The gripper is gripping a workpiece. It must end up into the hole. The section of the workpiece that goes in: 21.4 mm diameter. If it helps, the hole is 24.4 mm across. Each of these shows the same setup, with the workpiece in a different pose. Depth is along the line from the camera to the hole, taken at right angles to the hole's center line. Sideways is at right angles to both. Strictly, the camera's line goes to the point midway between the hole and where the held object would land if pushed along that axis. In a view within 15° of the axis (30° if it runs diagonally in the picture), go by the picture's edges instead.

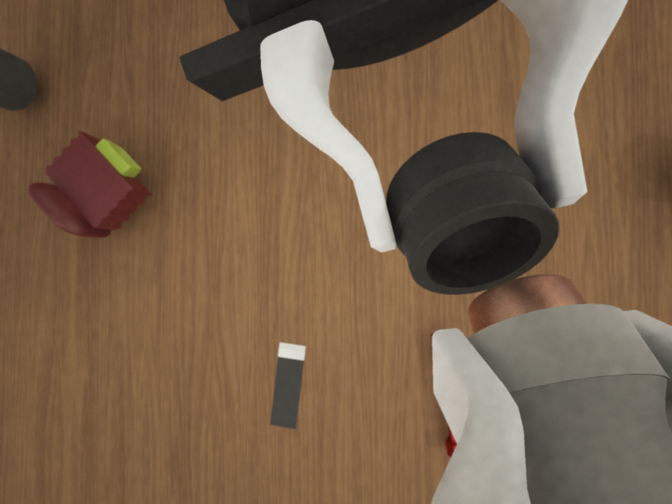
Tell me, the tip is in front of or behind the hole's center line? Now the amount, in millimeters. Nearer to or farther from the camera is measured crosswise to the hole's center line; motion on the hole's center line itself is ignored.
6.7 mm behind

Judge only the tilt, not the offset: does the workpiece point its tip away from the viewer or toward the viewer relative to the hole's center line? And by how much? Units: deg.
1.6 deg toward

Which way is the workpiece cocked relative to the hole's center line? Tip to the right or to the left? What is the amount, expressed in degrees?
2.6 deg right

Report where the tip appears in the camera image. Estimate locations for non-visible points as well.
(517, 300)

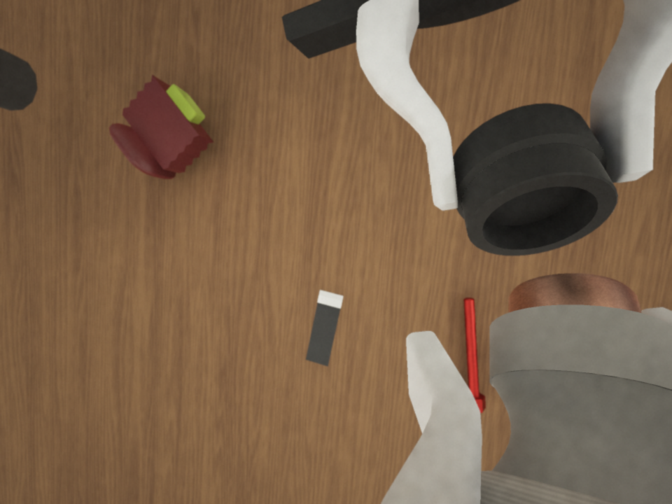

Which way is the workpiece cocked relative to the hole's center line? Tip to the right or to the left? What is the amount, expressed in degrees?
9.7 deg right

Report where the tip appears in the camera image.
(566, 297)

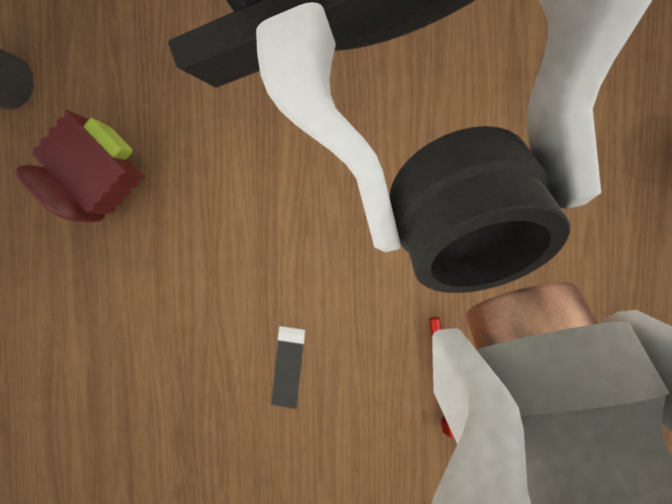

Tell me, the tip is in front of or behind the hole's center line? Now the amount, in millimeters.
4.8 mm behind

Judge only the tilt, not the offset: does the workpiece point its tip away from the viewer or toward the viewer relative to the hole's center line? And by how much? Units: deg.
9.6 deg toward

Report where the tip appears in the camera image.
(517, 301)

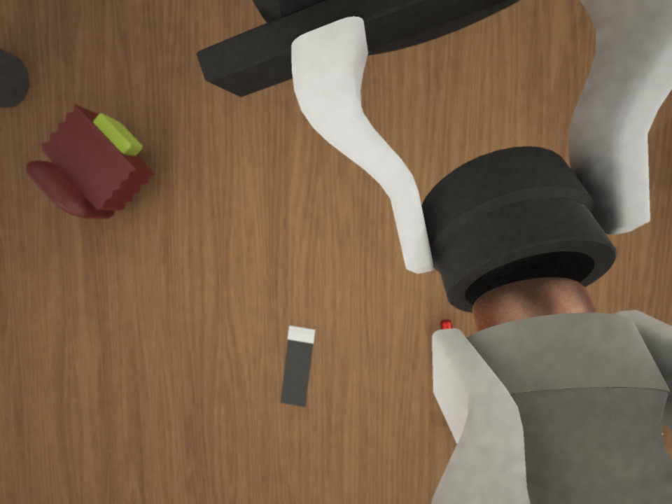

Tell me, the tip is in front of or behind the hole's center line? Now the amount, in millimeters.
2.0 mm behind

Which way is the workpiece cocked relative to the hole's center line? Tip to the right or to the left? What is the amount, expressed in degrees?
4.3 deg right

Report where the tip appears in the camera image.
(524, 300)

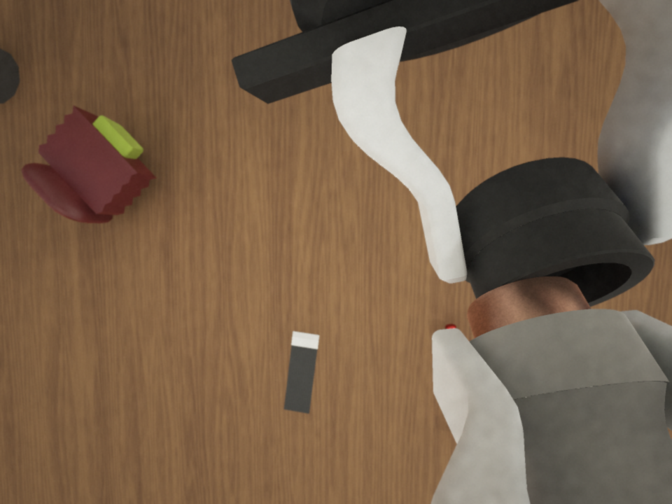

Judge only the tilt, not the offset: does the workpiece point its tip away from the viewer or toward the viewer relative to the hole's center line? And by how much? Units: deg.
0.0 deg

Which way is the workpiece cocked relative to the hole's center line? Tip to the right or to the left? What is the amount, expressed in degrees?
0.0 deg

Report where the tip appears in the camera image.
(517, 300)

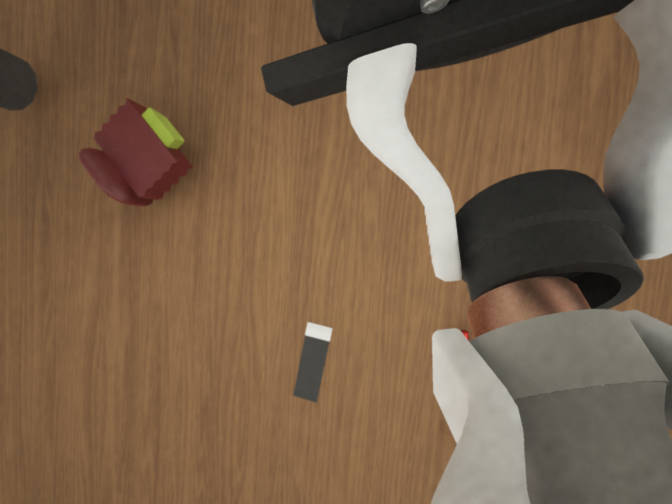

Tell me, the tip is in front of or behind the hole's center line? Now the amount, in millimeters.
6.5 mm in front

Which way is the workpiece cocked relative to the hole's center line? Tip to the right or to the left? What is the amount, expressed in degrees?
5.4 deg left

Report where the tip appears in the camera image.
(517, 300)

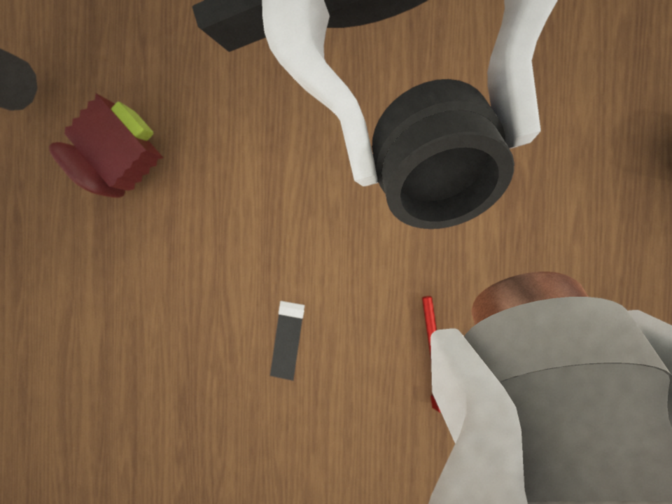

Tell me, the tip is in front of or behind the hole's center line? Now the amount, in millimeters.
10.9 mm behind

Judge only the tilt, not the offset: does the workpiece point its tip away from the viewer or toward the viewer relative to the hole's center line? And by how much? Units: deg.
5.2 deg away

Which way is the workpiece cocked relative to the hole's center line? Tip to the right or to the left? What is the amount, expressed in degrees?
0.9 deg right

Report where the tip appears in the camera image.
(522, 300)
